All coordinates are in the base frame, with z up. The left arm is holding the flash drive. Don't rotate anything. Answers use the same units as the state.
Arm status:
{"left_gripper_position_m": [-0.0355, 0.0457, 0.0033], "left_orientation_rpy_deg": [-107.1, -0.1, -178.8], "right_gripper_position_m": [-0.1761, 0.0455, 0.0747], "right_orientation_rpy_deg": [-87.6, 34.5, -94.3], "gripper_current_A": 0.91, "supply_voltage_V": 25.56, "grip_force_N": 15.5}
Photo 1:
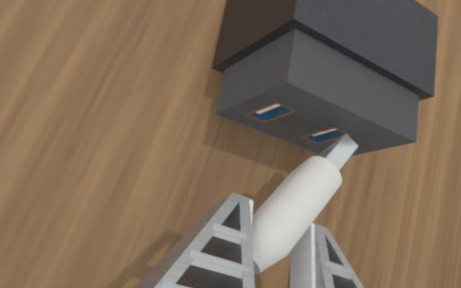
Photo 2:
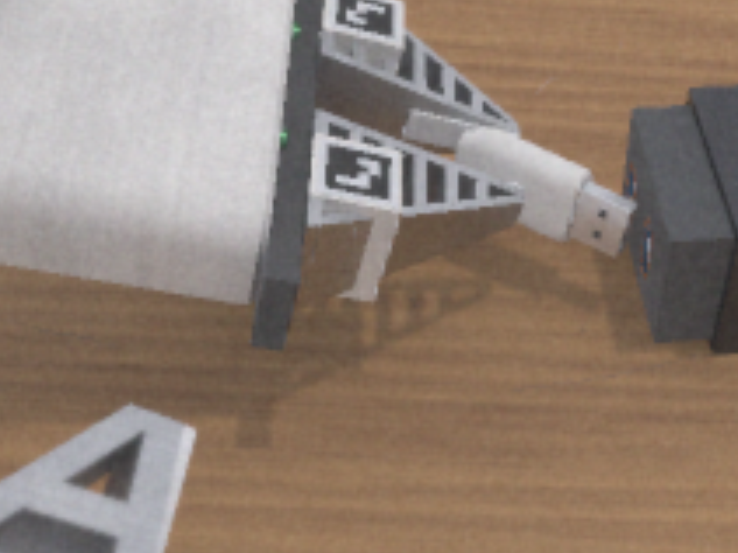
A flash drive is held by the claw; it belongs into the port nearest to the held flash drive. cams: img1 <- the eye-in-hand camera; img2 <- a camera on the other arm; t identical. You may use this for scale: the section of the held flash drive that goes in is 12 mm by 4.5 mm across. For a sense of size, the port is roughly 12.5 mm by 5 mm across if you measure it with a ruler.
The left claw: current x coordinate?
-0.0355 m
